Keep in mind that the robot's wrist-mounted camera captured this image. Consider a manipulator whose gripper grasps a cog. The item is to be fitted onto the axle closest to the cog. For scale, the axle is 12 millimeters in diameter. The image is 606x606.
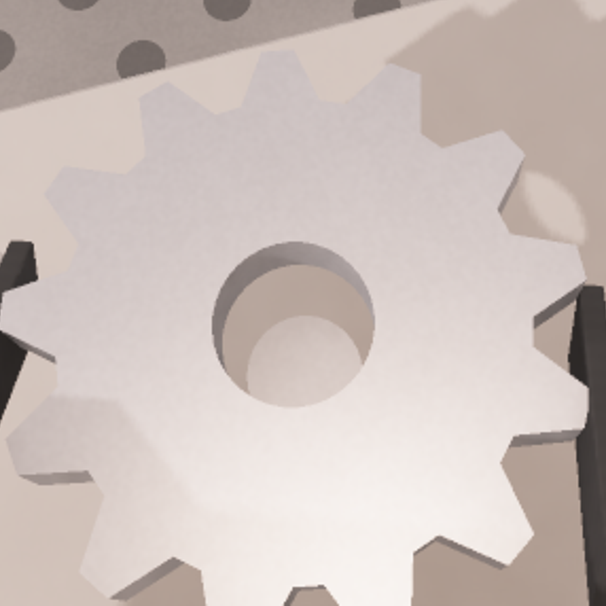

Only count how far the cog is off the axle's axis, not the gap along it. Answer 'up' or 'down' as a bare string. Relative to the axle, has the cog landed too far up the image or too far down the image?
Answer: up
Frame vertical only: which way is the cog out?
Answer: Toward the top
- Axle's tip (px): (304, 374)
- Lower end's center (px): (298, 341)
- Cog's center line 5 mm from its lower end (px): (295, 330)
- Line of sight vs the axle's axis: 11°
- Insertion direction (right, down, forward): [0.04, 0.47, 0.88]
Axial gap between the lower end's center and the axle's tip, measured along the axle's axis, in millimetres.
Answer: Unclear when looking along the axis: about 0 to 15 mm. A look from the side would help.
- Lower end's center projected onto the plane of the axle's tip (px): (302, 355)
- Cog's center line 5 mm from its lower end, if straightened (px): (295, 330)
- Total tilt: 0°
